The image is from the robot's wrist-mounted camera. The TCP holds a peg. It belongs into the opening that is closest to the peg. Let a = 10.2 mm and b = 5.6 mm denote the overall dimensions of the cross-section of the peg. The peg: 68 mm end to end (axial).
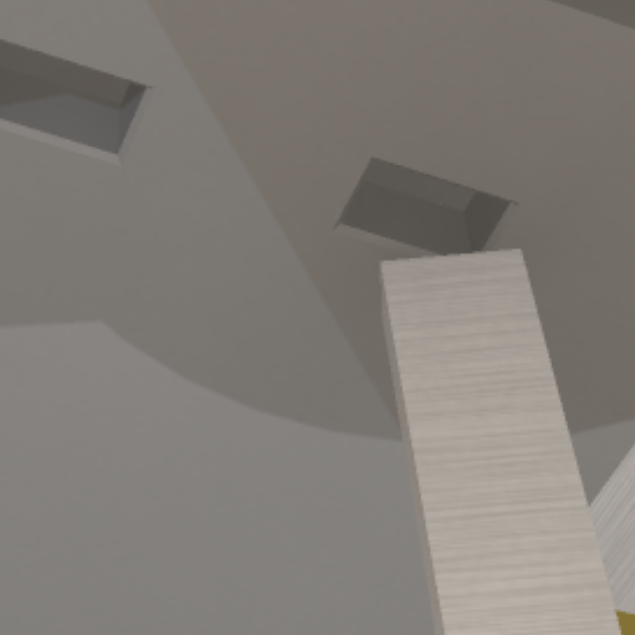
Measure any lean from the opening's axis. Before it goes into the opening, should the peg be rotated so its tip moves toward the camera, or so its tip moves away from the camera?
It should be rotated so its tip moves away from the camera.

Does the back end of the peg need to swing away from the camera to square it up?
No

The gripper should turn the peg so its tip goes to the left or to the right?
So the tip goes to the right.

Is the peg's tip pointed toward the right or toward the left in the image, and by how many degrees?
Toward the left, 2.0°

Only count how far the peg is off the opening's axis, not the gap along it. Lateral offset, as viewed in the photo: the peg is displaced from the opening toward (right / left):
Right

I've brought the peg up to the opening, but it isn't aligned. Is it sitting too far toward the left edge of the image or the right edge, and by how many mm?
The right edge, 1.0 mm

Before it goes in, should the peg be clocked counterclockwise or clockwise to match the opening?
clockwise

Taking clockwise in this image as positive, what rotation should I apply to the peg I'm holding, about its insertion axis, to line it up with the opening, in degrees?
+25.8°

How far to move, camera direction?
3.7 mm toward the camera.

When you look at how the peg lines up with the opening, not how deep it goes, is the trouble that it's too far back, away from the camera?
Yes

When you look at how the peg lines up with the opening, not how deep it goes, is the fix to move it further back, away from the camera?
No
